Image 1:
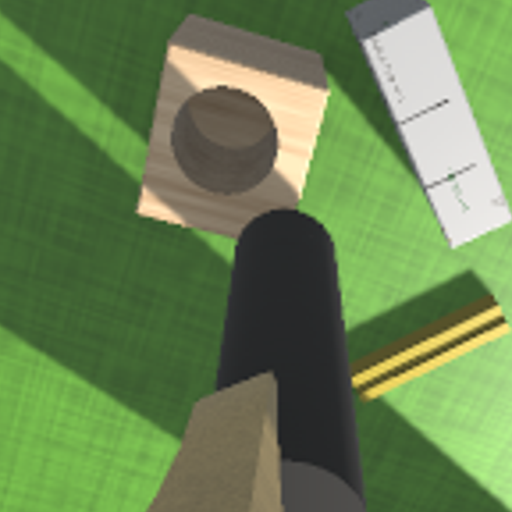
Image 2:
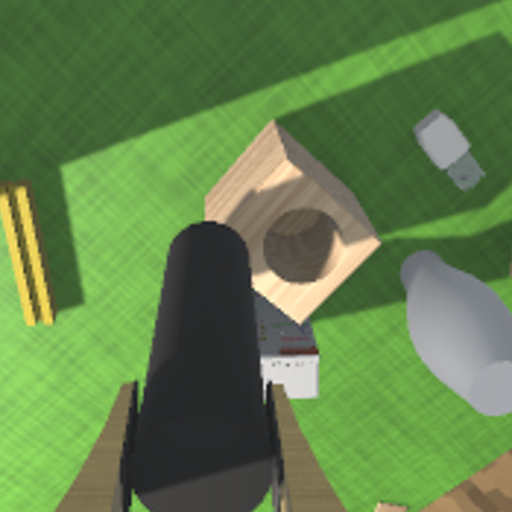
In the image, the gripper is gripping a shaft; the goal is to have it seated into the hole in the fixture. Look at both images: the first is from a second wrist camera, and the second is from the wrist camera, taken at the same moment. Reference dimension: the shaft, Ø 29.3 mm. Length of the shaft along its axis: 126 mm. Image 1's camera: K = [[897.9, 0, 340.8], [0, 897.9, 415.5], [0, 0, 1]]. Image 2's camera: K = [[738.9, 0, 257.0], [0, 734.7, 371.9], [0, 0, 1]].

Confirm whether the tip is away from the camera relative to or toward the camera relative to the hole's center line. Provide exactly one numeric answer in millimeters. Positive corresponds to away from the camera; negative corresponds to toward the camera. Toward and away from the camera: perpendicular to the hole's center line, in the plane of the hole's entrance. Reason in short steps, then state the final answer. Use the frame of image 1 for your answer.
Image 1: tip at (285, 258), hole at (225, 141)
Image 2: tip at (208, 261), hole at (303, 247)
Let g be the gap along the axis, d the offset away from image 1's camera, and s the offset to the right in image 1
s ≈ 19.4 mm
In image 1 it looks 26.8 mm out along the axis: 0.23 g + 0.96 d - 0.15 s = 26.8
In image 2 it looks -6.0 mm out along the axis: 0.37 g - 0.72 d + 0.59 s = -6.0
Solving: g = 8.9 mm, d = 28.8 mm
=> 28.8

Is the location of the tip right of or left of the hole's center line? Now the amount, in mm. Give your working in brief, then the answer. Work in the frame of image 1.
Tip at (285, 258), hole at (225, 141)
Gap along the axis ≈ 9.0 mm
Pushed straight in, it lands at (285, 247)
Its miss has a component of 67.9 px right
Scale that way ≈ 3.5 px/mm
Offset = 67.9 / 3.5 = 19.4 mm
=> right, 19.4 mm

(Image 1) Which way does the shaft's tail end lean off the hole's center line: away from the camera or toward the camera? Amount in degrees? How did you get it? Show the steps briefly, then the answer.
Tip at (285, 258)
50 mm back along its center line: (284, 334)
If it were straight, that would be at (286, 330)
The difference has a component of 4.1 px away from the camera
At about 3.8 px/mm, that's 4.1 / 3.8 = 1.1 mm
Its tail end leans asin(1.1 / 50) = 1° that way, so its tip points toward the camera
=> away, 1°
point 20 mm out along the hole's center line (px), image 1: (221, 160)
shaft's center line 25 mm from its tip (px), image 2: (207, 287)
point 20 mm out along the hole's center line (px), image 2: (310, 267)
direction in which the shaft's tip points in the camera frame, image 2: [-0.05, -0.48, 0.87]
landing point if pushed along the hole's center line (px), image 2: (208, 251)

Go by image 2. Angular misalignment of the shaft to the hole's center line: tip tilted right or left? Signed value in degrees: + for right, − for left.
1
